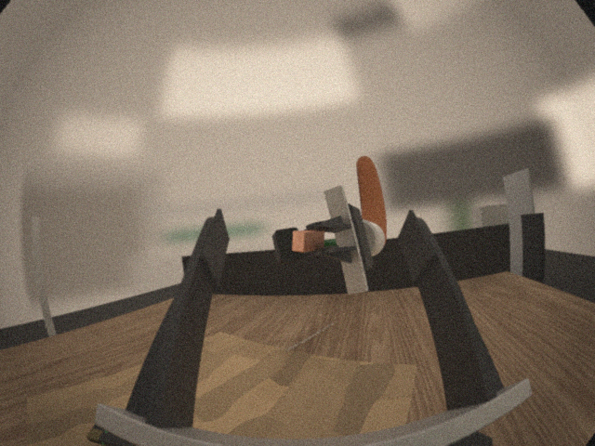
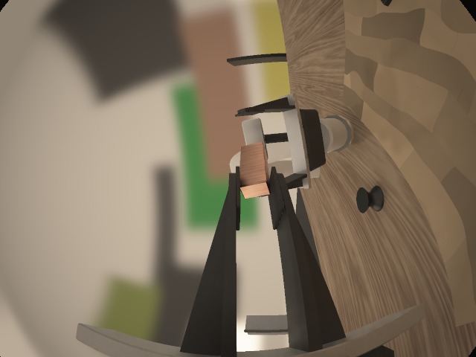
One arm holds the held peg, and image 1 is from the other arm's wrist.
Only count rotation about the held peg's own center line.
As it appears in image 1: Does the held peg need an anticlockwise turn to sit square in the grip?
yes
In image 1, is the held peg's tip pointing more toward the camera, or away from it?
toward
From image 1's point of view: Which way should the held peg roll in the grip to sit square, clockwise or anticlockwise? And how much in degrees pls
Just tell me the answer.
20.0° anticlockwise
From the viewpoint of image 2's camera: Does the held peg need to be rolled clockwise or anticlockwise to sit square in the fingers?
clockwise
